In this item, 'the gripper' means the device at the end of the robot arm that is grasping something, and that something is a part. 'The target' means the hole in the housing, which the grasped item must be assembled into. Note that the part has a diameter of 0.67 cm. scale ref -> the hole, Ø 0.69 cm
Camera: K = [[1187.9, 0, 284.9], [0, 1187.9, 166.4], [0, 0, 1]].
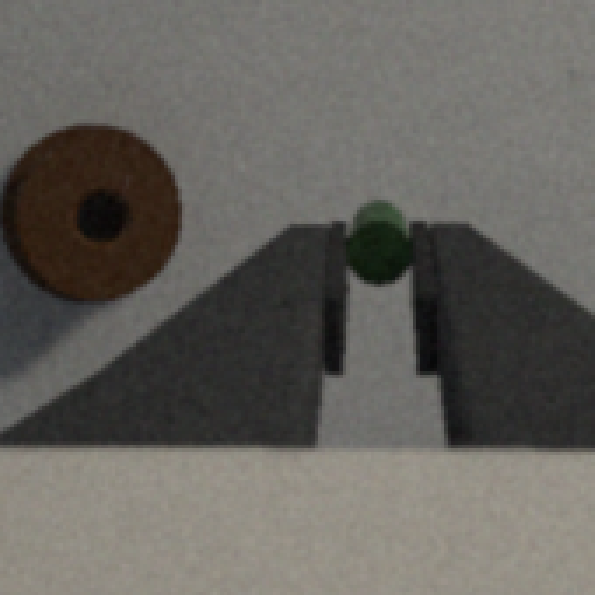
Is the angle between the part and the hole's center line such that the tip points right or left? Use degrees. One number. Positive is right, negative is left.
+20
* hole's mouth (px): (101, 218)
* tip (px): (379, 226)
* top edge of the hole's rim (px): (101, 193)
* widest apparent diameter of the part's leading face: 53 px
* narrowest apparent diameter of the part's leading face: 53 px
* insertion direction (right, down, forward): [-0.27, -0.02, 0.96]
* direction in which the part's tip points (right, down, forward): [0.08, -0.04, 1.00]
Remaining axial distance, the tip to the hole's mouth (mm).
Can't tell exactly when looking along the axis: probably 8 to 25 mm. A side view would settle it.
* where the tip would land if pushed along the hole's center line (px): (325, 215)
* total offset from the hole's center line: 31.8 mm
